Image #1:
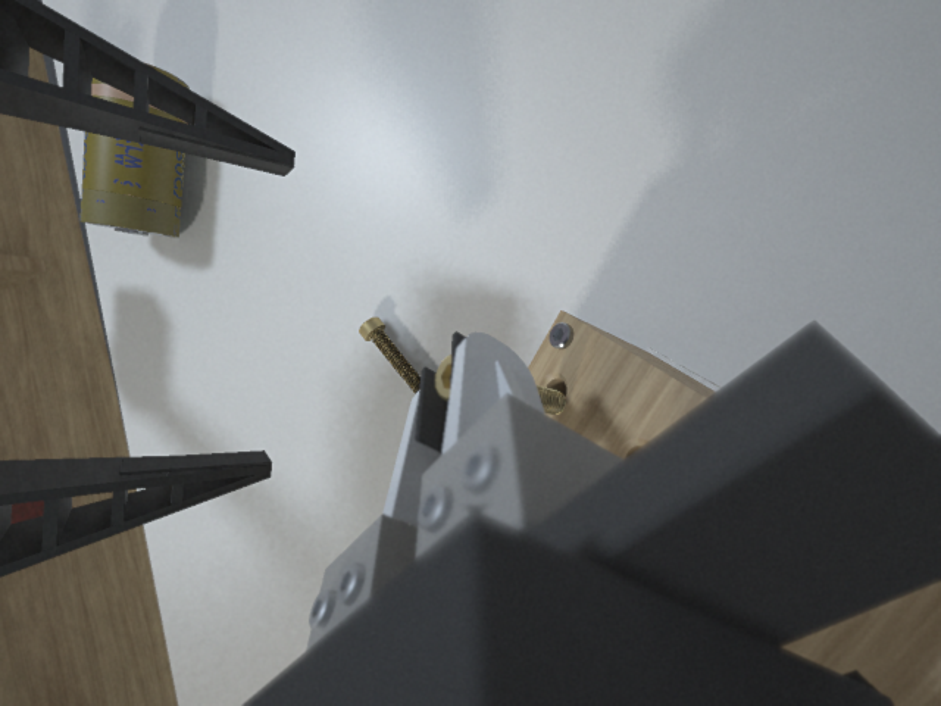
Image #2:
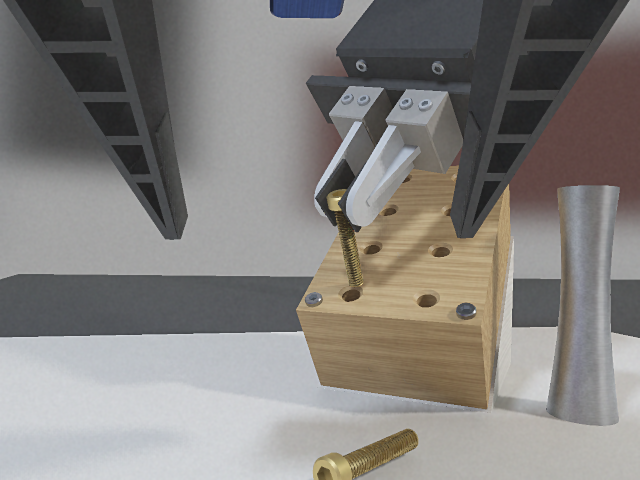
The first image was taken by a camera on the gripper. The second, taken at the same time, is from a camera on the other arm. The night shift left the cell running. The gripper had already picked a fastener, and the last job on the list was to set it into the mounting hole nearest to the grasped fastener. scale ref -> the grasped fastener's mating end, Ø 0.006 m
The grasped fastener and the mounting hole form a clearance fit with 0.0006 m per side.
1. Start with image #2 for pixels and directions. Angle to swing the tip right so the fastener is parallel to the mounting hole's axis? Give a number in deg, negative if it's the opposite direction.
2.2

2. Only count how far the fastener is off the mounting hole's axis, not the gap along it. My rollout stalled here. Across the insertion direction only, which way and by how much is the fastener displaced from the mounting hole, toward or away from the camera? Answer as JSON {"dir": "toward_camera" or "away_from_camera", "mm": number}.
{"dir": "away_from_camera", "mm": 3.2}

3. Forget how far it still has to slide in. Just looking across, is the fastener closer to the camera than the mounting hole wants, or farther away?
farther away

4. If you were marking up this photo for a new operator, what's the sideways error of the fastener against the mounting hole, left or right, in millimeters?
Right, 3.0 mm

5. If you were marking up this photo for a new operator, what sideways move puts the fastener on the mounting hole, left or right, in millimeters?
Left, 3.0 mm

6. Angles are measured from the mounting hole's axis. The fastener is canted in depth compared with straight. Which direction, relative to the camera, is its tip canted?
Toward the camera

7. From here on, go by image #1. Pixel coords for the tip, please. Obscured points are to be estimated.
(556, 403)

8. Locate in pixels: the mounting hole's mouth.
(552, 391)

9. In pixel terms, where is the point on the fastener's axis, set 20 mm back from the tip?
(506, 390)

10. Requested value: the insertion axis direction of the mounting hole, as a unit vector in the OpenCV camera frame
[0.75, 0.25, 0.61]

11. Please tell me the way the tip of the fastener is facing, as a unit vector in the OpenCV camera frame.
[0.66, 0.21, 0.72]

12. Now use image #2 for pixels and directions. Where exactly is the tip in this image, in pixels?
(356, 283)

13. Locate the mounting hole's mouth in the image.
(350, 293)

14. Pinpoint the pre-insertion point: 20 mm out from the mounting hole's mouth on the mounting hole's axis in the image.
(340, 251)

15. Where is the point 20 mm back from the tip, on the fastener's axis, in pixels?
(347, 237)

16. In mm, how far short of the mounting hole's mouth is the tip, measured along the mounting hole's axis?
1.4 mm

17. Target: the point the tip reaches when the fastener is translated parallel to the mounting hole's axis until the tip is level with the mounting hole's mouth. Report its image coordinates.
(357, 286)

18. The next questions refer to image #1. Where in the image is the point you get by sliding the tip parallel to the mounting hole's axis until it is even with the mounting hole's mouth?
(559, 404)

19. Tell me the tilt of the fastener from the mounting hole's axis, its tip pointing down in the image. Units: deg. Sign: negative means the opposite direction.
-1.1

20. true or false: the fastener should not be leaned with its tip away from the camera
true

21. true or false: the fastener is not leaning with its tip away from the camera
false
